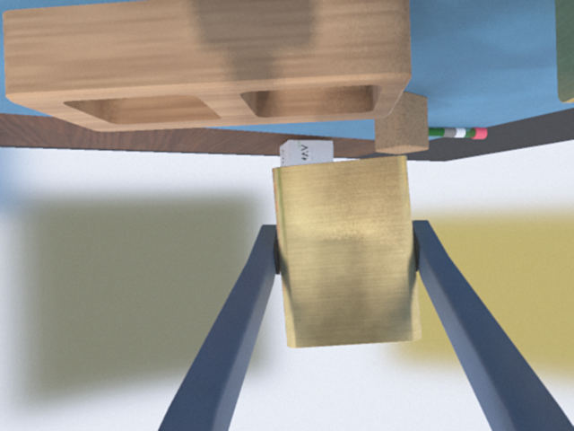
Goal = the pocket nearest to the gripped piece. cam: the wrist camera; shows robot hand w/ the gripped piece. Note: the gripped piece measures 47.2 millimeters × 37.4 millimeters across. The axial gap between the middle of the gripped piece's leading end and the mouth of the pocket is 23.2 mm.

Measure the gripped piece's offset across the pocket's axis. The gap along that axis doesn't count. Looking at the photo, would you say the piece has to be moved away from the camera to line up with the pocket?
No
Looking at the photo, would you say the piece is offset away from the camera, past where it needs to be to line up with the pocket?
Yes
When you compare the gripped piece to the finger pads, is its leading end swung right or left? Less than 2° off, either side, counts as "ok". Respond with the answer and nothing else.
Left
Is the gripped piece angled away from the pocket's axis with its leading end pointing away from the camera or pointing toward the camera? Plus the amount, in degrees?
Toward, 1°
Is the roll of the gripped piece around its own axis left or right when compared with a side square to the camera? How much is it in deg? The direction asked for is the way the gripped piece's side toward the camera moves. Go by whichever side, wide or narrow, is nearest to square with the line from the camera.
Right, 1°
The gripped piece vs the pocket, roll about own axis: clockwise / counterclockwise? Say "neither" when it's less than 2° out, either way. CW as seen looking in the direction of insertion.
neither
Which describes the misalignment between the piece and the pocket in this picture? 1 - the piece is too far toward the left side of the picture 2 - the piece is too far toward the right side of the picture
2
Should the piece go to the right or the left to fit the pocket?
It should go to the left.
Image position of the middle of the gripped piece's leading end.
(337, 166)
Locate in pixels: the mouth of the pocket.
(312, 103)
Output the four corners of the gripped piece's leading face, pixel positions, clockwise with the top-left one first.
(269, 167), (408, 154), (392, 165), (282, 175)
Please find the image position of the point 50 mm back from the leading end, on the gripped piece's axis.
(348, 295)
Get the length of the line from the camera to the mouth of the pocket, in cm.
16.1 cm
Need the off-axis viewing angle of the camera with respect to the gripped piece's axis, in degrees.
84°
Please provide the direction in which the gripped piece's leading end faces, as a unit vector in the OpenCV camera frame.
[-0.09, -1.00, -0.01]
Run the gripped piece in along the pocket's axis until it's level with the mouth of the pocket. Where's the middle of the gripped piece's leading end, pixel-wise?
(335, 106)
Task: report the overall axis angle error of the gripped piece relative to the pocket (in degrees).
3°
